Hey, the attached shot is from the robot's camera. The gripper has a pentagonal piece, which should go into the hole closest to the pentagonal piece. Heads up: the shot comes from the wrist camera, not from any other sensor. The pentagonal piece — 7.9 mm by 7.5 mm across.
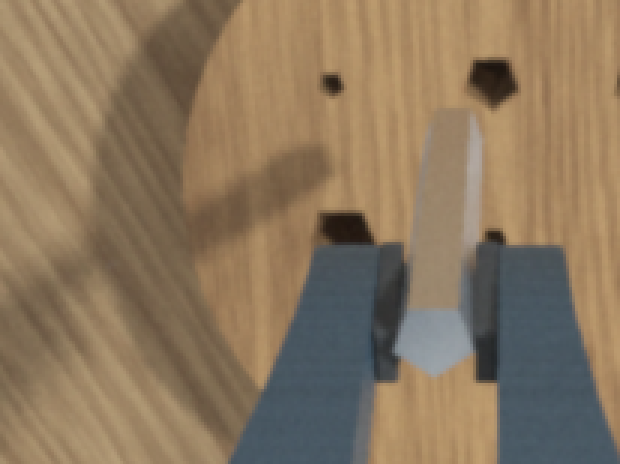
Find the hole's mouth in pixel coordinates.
[490, 82]
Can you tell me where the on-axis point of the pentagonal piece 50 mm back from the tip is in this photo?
[437, 299]
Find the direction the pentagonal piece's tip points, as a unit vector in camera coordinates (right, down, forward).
[0.00, -0.47, 0.88]
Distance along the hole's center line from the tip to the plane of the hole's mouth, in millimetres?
Can't tell exactly when looking along the axis: probably 9 to 30 mm. A side view would settle it.
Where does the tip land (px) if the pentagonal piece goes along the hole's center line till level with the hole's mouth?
[468, 89]
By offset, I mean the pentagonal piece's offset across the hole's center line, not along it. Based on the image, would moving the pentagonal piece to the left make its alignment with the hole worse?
Yes
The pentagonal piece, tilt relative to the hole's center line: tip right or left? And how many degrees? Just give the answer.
Left, 3 degrees
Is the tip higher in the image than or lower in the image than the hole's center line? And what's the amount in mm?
Lower, 1.1 mm
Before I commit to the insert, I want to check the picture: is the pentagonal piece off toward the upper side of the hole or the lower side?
It's off toward the lower side in the picture.
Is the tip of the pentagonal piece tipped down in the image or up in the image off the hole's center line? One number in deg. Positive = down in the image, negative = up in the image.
-6
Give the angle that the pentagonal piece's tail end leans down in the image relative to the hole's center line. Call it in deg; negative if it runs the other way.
6
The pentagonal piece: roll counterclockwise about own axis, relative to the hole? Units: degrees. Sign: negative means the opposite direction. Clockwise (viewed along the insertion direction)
-1
